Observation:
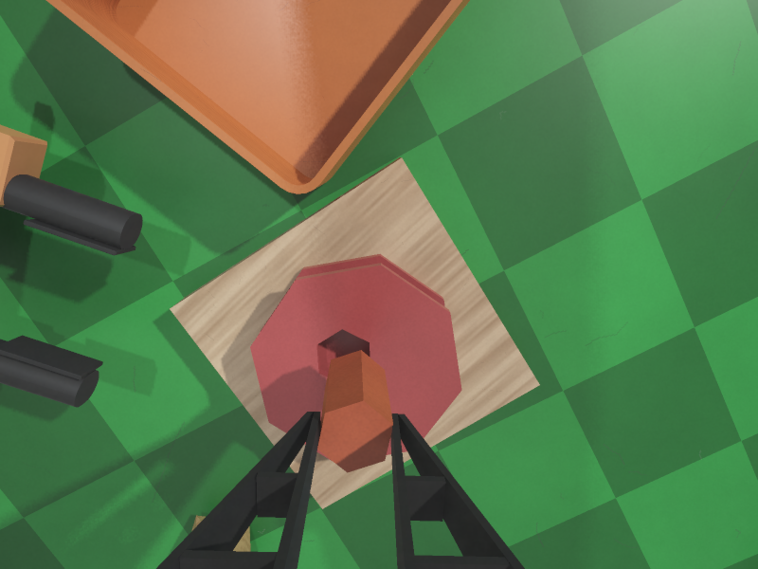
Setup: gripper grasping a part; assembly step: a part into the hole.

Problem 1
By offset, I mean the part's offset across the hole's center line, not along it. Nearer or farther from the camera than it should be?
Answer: nearer

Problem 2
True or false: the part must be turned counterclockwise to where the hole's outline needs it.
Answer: True

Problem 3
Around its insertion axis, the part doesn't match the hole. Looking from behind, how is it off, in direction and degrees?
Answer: Clockwise by 15°

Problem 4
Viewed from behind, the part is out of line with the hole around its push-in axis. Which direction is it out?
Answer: Clockwise

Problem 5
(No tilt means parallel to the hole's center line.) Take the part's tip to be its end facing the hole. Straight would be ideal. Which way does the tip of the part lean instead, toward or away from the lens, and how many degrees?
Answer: Away from the lens, 2°

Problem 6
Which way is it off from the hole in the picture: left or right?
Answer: Right

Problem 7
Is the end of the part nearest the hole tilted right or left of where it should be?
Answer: left

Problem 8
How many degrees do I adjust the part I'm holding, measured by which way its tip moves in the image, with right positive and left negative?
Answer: 2°

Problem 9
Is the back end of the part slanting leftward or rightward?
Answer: It slants rightward.
